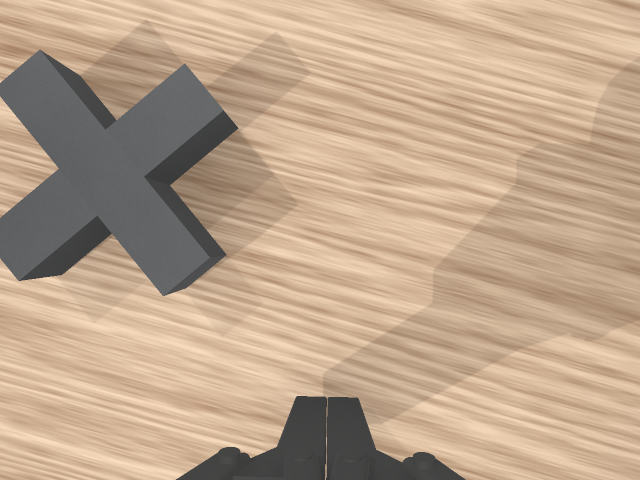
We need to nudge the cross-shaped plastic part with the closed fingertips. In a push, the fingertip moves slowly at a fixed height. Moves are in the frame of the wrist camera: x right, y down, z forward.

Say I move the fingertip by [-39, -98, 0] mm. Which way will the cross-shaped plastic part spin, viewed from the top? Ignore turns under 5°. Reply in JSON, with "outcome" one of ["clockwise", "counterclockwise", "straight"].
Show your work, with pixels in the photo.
The push goes from [326, 423] to [197, 100].
In the photo, it goes mostly up.
The center of mass is at [118, 177]. Projected to the push's height, it's at [123, 178].
The push's line passes right of the center of mass.
Pushing up, right of the center of mass, turns it counterclockwise.
Answer: {"outcome": "counterclockwise"}

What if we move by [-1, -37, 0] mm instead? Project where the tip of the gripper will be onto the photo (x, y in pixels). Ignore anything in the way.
[324, 299]
